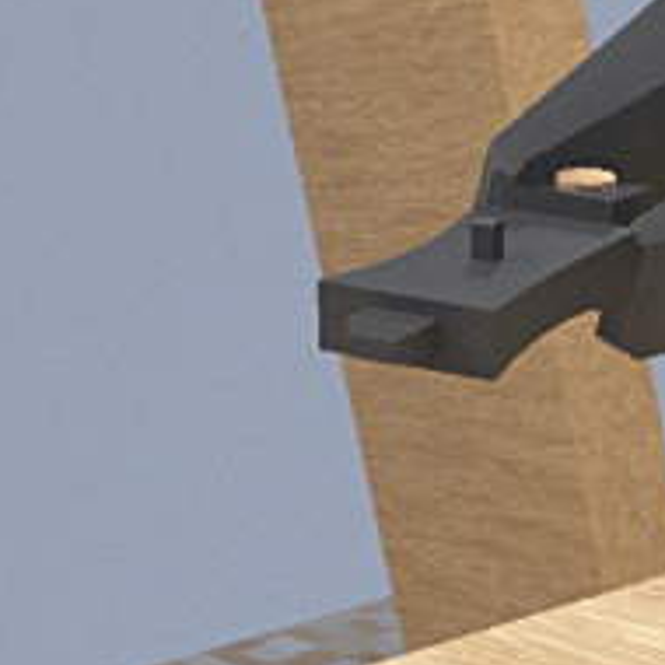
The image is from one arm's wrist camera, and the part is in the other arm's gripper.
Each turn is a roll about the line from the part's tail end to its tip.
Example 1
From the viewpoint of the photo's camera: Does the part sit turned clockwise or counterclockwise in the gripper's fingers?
counterclockwise
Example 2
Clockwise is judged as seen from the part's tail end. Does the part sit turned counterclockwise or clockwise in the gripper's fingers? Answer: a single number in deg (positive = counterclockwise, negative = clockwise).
-17
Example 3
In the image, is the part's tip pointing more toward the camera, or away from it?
toward
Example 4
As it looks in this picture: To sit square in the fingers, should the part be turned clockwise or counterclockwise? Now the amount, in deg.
clockwise, 17 deg
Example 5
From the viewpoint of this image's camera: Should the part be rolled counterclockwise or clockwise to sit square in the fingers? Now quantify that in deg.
clockwise, 17 deg
